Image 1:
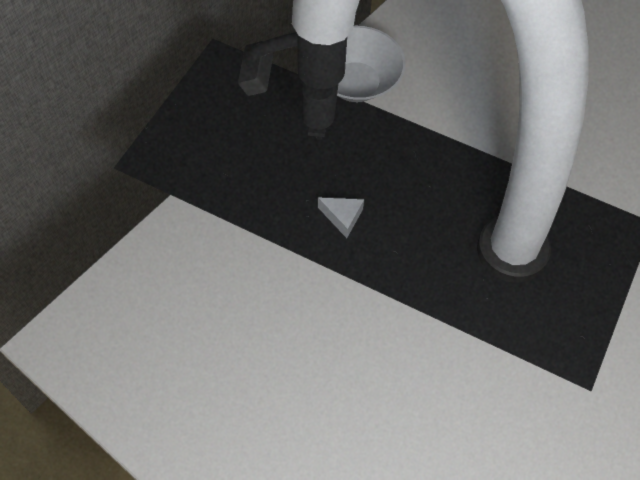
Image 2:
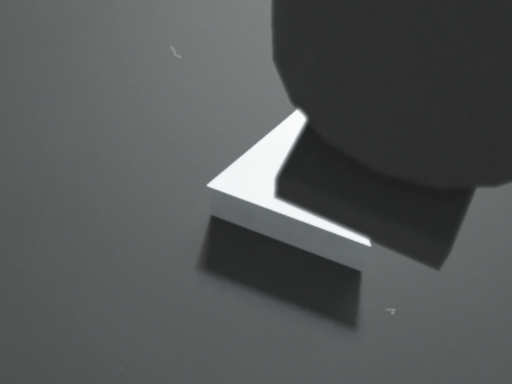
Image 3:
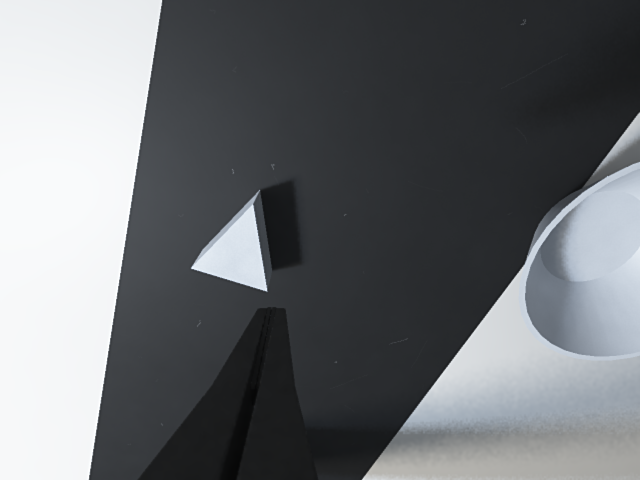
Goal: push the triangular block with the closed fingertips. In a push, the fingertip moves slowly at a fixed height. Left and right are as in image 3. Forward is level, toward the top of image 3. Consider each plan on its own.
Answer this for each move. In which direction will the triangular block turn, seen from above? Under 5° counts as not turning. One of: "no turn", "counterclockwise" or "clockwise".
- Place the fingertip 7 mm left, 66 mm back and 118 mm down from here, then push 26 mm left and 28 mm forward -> clockwise
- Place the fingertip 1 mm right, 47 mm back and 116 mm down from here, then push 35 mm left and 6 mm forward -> clockwise
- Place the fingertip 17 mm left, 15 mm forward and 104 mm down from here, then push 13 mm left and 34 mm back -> no turn
